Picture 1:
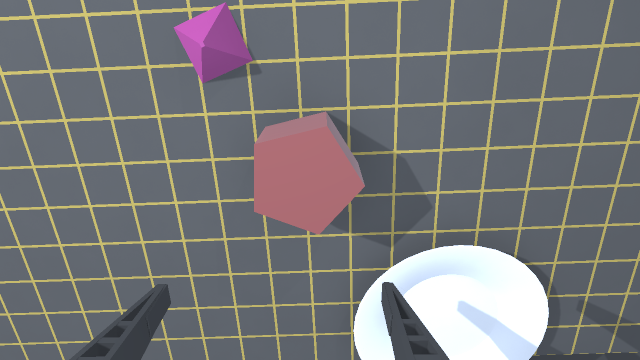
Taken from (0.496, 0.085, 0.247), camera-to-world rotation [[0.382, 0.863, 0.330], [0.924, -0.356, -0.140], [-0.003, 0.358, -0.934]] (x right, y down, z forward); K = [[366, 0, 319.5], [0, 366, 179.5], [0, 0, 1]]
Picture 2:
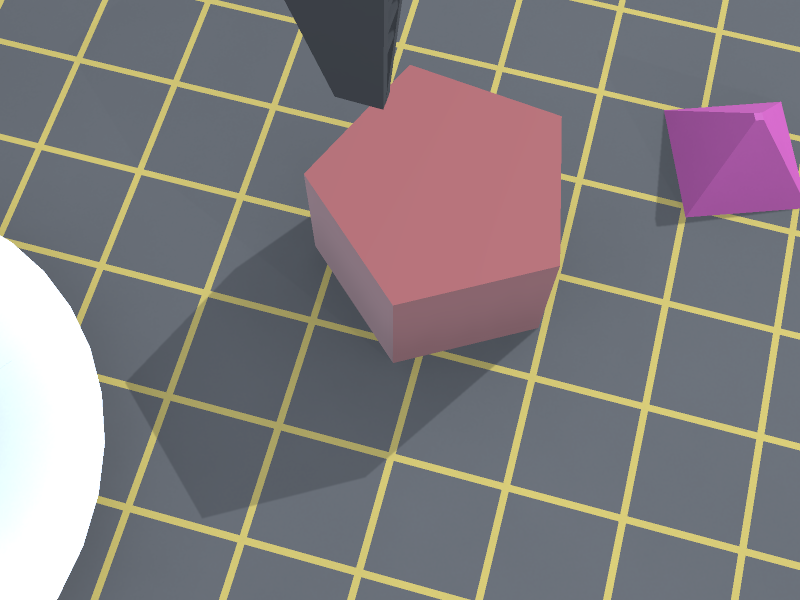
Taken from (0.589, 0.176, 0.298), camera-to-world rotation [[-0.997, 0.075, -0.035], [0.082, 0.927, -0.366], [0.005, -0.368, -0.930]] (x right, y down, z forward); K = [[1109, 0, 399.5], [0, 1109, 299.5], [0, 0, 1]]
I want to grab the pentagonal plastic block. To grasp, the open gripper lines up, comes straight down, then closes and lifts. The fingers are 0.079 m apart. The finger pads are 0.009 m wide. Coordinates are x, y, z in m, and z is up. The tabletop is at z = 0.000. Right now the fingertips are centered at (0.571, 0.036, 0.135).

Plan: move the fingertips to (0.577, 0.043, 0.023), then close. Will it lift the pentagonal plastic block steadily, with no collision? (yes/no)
yes

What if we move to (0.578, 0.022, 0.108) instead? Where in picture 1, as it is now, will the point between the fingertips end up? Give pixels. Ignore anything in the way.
(262, 276)

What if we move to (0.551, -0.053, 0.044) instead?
(148, 218)

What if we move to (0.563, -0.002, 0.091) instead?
(209, 246)
